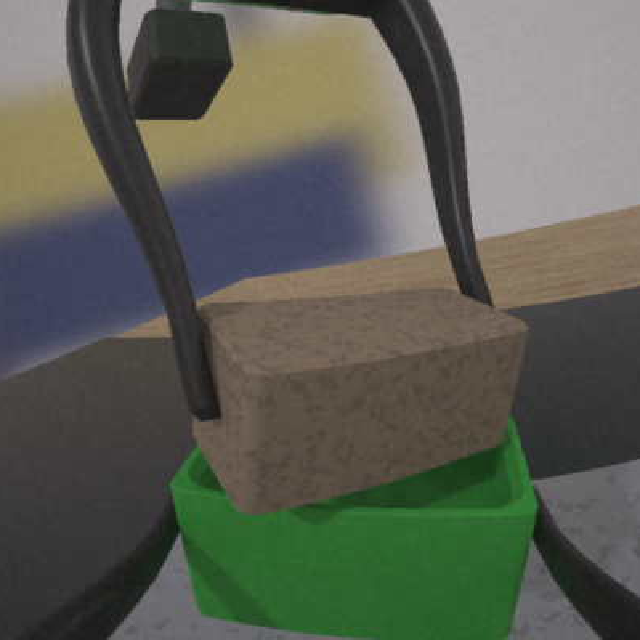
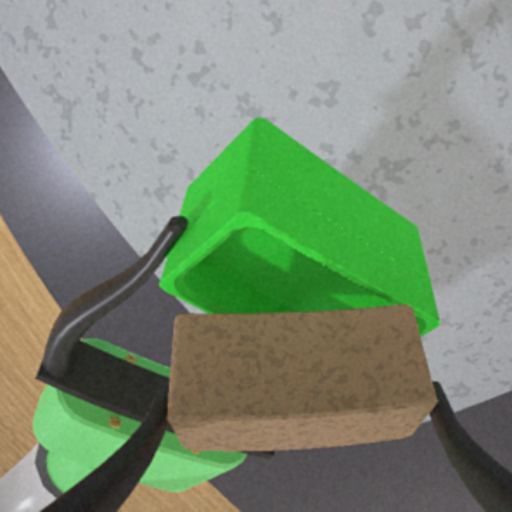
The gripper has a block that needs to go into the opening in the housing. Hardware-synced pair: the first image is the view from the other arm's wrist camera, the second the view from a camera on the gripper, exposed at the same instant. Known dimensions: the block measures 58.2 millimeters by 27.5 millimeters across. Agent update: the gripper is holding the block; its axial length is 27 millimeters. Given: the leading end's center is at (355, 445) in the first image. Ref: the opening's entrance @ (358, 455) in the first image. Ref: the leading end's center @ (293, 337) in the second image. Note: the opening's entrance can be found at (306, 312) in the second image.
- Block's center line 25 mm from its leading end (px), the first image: (371, 331)
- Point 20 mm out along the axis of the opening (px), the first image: (357, 371)
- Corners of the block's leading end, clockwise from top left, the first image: (194, 432), (426, 392), (502, 443), (243, 517)
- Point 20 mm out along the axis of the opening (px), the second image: (305, 378)
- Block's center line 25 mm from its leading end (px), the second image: (302, 426)
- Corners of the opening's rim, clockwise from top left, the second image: (174, 287), (247, 226), (426, 326), (347, 369)
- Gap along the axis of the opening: 6 mm
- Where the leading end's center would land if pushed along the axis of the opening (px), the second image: (294, 319)
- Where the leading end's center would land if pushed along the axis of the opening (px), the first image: (355, 467)
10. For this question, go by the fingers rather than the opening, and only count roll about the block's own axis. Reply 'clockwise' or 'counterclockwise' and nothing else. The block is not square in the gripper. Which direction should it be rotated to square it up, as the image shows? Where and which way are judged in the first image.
counterclockwise
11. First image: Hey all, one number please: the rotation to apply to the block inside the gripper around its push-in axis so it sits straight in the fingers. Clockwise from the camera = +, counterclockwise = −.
-3.0°
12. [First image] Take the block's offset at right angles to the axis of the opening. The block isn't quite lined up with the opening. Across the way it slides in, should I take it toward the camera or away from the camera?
away
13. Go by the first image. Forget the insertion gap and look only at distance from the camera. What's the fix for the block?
Move it away from the camera.
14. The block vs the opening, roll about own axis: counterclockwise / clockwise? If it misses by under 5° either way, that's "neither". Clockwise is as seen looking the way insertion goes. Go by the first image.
Counterclockwise
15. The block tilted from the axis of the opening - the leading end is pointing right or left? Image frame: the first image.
Left
